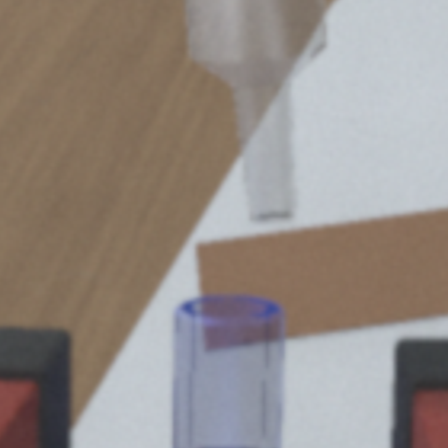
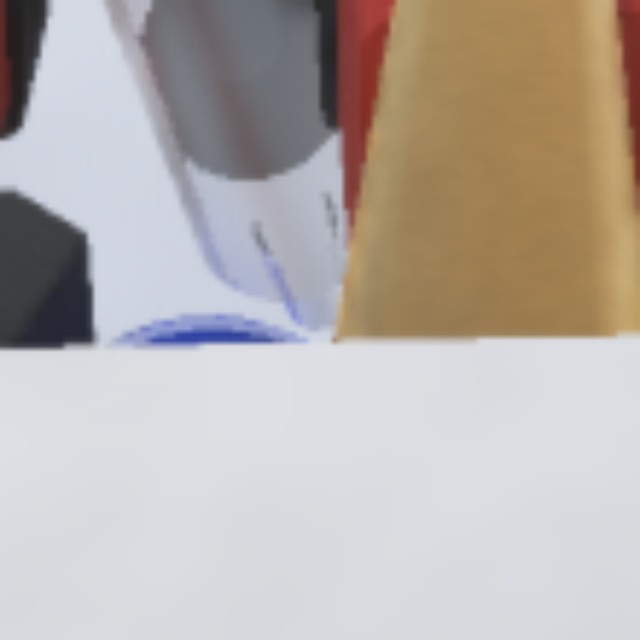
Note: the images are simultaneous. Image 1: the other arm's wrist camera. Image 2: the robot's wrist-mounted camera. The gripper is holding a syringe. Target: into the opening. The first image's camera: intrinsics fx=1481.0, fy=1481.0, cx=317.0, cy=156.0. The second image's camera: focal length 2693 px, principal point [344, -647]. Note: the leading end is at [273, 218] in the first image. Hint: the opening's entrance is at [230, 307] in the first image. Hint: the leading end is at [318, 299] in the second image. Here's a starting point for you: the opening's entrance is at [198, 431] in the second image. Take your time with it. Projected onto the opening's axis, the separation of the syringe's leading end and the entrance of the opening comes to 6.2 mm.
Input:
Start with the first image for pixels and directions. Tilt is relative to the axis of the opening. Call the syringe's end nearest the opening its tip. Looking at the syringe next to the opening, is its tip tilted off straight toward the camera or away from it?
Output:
Its tip is tilted off away from the camera.
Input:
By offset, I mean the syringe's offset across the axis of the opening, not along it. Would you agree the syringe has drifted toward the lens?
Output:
No
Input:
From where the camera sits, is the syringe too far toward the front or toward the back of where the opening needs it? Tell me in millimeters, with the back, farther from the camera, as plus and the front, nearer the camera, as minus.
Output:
+9.7 mm
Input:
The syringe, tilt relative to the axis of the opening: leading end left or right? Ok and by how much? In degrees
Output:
6° right
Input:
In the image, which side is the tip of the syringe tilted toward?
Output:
Right
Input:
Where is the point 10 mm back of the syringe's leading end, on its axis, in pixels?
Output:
[264, 114]
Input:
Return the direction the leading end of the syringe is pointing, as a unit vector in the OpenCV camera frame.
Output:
[0.08, 0.97, 0.21]
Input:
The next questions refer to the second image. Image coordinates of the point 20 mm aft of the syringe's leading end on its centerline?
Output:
[280, 177]
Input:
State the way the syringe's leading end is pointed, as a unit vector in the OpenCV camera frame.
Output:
[0.11, 0.64, 0.76]
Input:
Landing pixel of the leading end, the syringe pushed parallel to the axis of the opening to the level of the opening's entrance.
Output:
[317, 333]
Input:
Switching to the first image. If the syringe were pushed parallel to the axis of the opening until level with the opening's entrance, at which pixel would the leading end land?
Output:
[271, 282]
